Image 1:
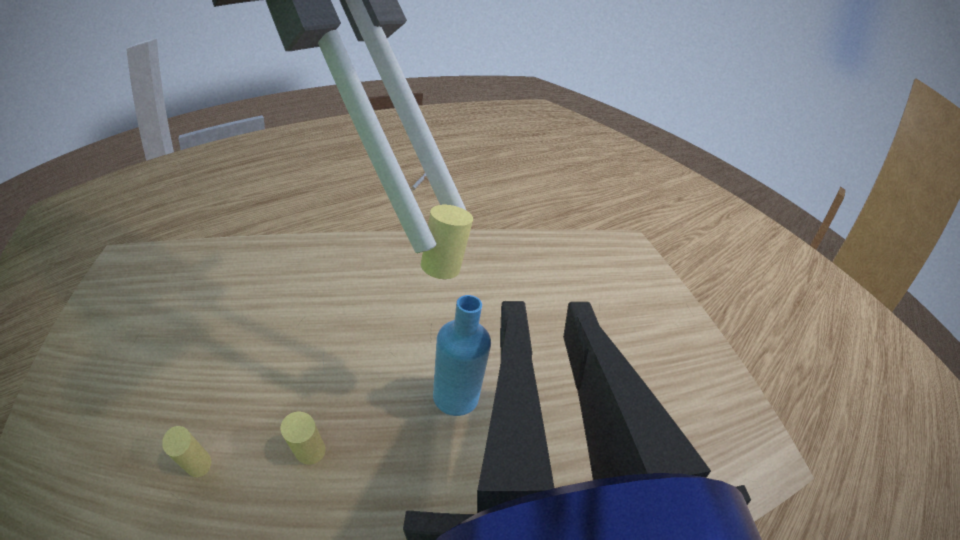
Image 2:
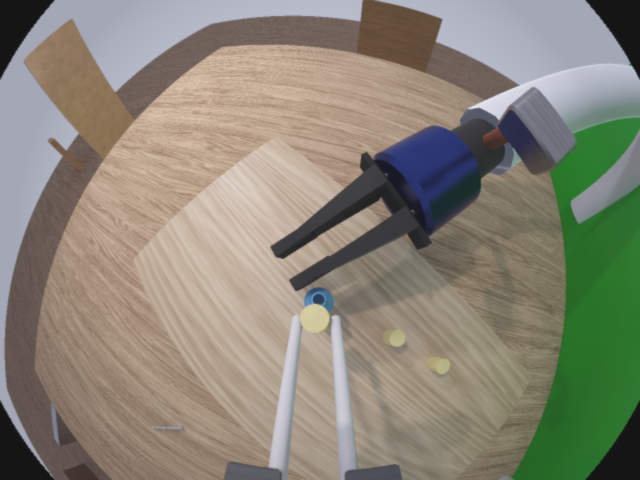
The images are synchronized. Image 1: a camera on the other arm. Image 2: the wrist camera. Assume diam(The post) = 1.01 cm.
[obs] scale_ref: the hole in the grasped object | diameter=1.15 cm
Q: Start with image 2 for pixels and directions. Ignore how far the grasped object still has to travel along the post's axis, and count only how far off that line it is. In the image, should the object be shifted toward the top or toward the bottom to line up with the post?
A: Toward the top
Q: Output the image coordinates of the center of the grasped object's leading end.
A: (319, 320)
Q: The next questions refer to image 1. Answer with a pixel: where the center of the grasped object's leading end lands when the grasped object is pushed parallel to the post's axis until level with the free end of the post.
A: (438, 288)
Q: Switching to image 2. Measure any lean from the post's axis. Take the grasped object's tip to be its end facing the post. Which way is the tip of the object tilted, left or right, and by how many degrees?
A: Right, 7 degrees
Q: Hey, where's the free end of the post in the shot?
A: (318, 299)
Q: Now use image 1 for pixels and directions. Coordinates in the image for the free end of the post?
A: (469, 303)
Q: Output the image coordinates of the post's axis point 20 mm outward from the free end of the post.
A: (475, 262)
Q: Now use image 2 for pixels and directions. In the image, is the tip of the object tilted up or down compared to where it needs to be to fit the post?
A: down
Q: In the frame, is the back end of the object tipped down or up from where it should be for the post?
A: up
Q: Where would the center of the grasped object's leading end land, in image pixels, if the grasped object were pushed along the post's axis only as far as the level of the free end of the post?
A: (319, 320)
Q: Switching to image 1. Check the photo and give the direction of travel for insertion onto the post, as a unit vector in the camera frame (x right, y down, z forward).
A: [-0.12, 0.78, 0.62]
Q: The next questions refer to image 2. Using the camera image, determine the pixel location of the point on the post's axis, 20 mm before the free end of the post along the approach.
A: (318, 296)
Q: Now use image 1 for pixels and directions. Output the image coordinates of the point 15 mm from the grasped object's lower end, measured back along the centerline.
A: (447, 234)
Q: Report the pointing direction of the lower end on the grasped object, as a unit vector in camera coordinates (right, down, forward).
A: [-0.23, 0.81, 0.55]
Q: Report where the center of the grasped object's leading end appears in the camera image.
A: (440, 267)
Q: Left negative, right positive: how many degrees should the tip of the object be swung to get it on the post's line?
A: 6°
